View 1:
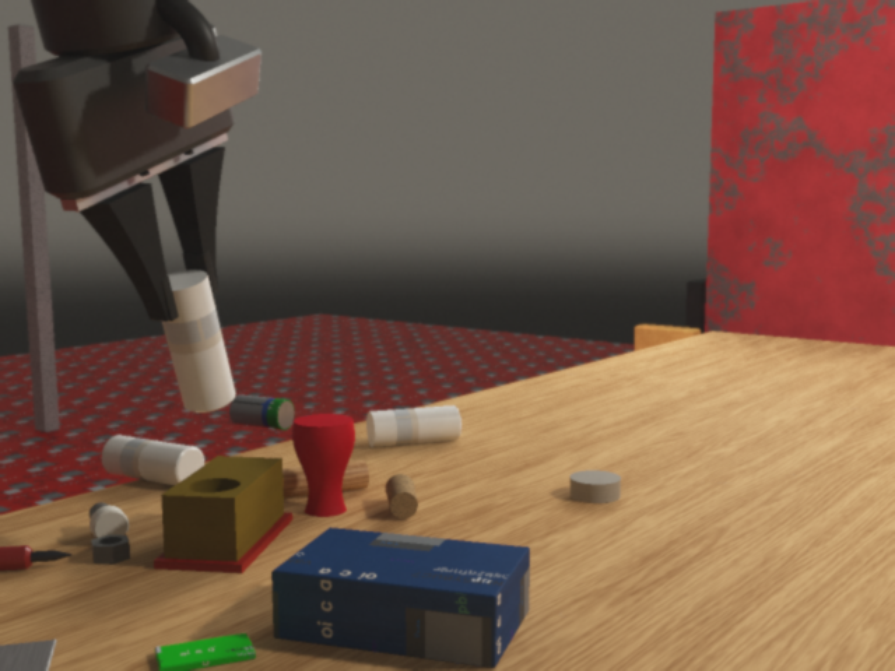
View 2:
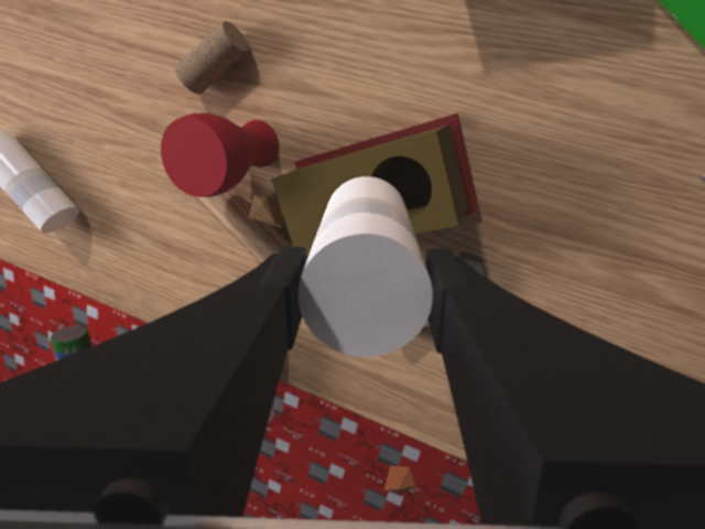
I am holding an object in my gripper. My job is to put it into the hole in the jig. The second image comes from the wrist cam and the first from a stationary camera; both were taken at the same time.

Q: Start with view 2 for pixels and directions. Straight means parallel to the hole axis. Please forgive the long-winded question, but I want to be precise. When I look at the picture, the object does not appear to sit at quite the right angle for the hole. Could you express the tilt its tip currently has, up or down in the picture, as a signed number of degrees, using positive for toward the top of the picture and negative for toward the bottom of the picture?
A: -2°
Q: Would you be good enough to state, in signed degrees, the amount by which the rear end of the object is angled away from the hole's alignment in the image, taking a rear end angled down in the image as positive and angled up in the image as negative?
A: -2°
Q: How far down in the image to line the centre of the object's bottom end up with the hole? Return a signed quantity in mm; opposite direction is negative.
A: -0.1
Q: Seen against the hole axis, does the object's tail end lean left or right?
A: Right
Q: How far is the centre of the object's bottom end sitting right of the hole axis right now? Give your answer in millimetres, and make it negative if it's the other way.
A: 0.3
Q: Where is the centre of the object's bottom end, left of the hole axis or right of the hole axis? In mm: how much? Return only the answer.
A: Right, 0.3 mm
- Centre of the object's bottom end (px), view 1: (210, 400)
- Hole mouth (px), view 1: (214, 485)
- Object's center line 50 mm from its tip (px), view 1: (189, 317)
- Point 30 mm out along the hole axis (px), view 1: (211, 432)
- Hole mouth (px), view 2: (399, 188)
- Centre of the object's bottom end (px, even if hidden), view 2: (366, 216)
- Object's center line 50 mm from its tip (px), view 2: (365, 263)
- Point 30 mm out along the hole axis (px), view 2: (380, 204)
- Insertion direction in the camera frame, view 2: [0.34, -0.34, 0.87]
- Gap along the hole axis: 47.7 mm
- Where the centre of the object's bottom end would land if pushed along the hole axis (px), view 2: (400, 189)
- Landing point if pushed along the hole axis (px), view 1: (213, 485)
